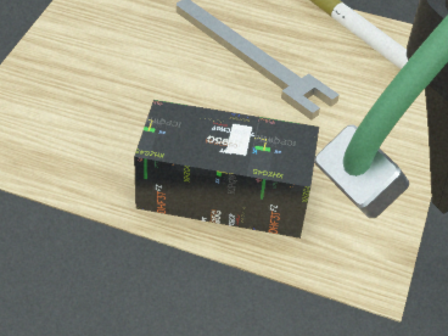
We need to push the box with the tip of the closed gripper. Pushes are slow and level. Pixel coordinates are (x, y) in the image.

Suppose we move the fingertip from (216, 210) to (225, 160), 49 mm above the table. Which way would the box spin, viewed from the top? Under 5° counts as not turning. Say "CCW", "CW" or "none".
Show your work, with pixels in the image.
In the image, it goes mostly up.
The center of mass is at (226, 168). Projected to the push's height, it's at (228, 147).
The push's line passes through the center of mass.
Pushing up, through the center of mass, slides it with almost no turn.
Answer: none
